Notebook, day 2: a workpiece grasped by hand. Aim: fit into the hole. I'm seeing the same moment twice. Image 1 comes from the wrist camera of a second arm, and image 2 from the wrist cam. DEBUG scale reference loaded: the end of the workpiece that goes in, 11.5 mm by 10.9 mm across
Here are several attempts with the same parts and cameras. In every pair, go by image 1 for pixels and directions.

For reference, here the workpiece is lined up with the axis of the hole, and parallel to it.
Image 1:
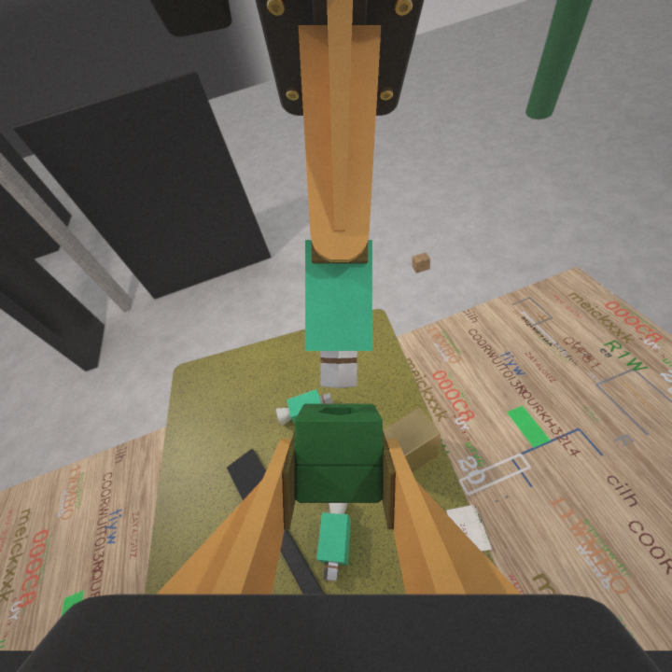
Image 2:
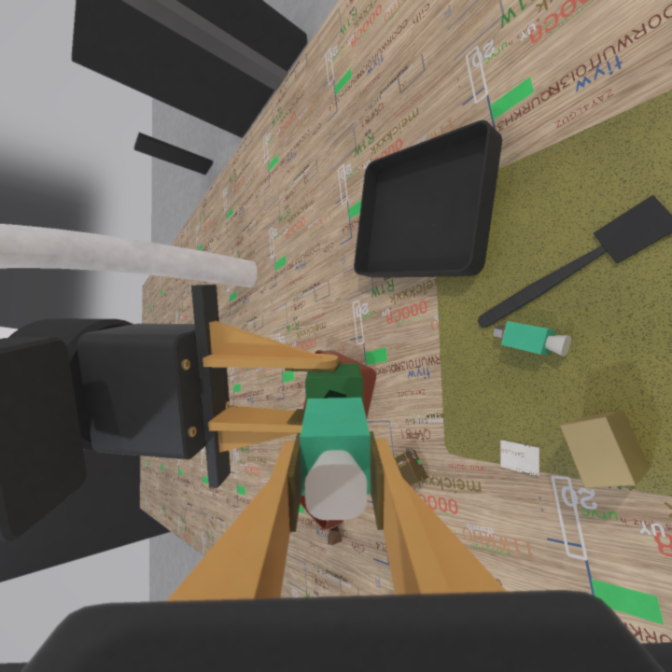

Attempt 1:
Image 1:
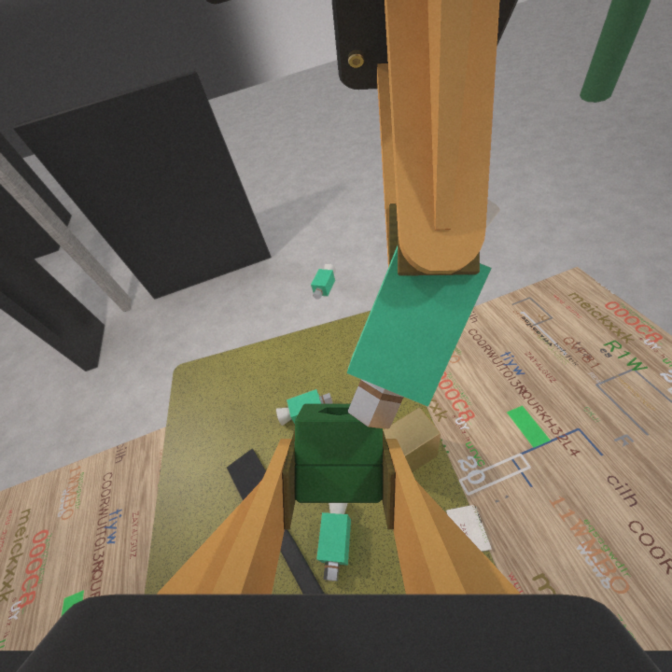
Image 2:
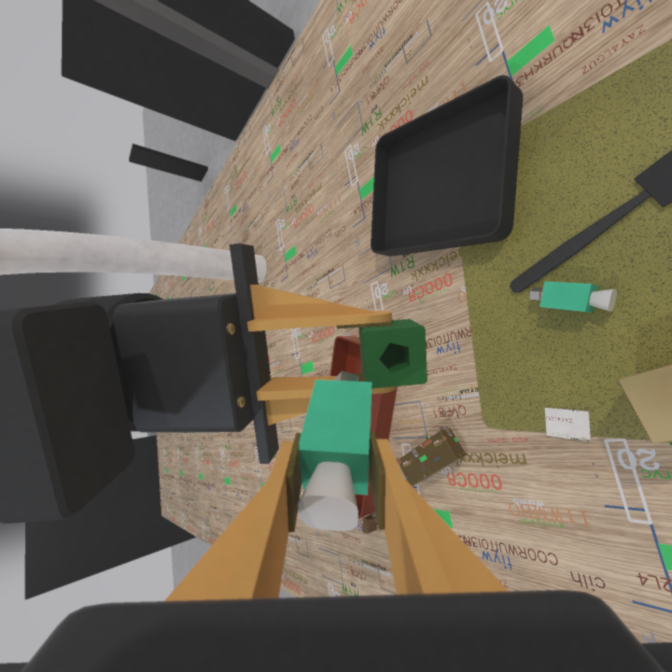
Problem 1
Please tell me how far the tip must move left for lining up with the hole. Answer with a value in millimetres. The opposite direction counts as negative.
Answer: 8

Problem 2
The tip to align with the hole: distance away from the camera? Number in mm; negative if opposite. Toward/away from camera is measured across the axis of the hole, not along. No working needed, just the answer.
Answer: 21

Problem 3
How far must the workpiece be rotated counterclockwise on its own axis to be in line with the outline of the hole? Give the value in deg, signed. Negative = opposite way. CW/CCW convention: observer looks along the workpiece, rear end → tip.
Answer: 4
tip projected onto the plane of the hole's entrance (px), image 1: (368, 427)

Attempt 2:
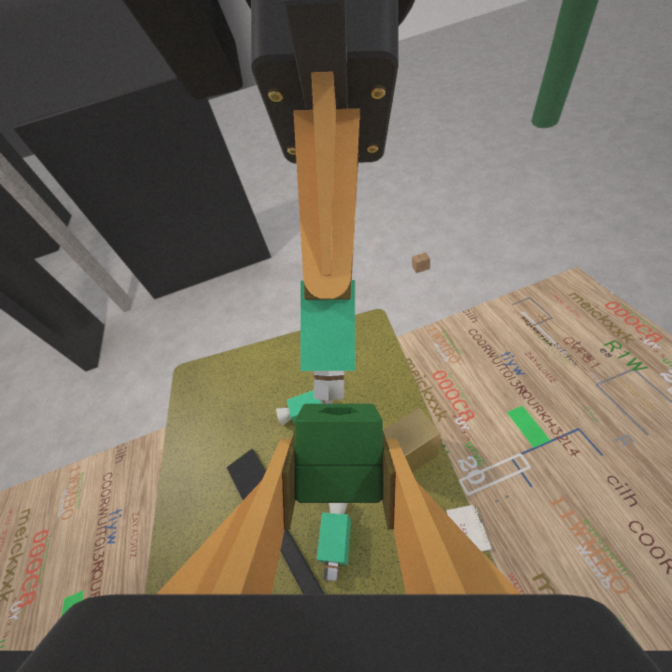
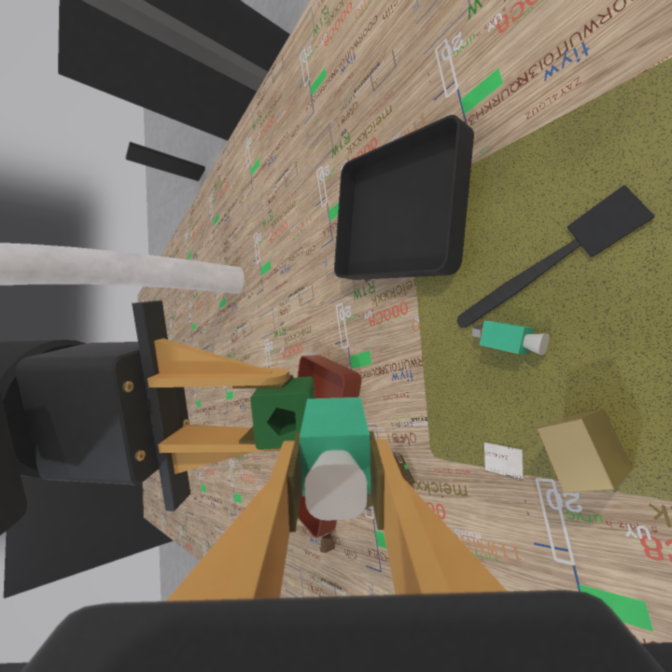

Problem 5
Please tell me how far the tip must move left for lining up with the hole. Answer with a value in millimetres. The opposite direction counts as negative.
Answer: -3

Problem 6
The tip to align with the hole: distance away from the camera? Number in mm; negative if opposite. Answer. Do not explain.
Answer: -23

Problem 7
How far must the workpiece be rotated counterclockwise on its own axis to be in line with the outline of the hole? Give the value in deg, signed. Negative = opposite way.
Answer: 2
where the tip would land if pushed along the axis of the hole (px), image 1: (329, 398)

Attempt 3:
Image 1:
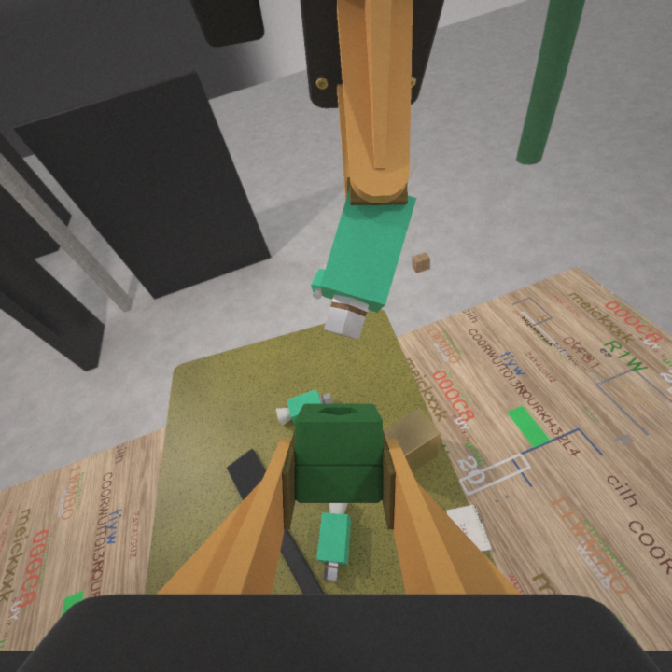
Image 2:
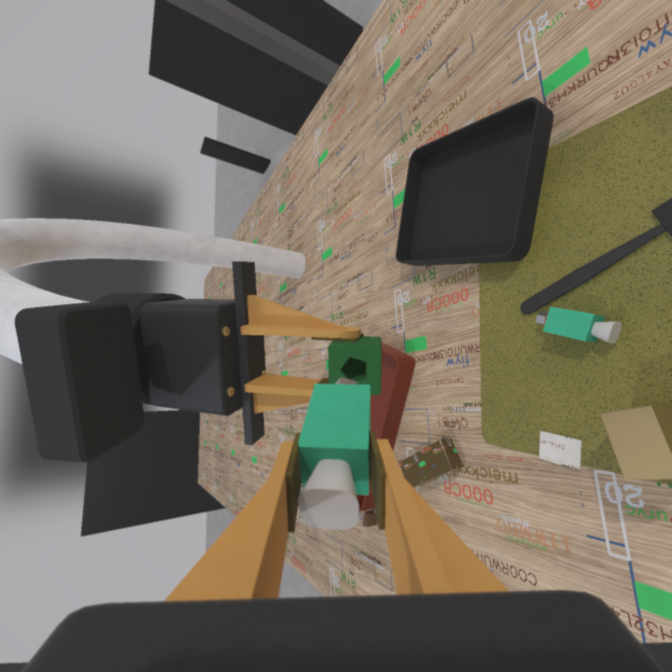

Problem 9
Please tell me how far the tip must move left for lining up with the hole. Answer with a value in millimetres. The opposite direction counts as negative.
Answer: 1

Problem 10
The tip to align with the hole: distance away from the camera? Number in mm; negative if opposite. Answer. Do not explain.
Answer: 2

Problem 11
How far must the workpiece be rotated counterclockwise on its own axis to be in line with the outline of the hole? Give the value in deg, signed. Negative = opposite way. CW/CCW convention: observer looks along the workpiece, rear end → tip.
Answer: 0
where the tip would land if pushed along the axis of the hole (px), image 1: (341, 411)
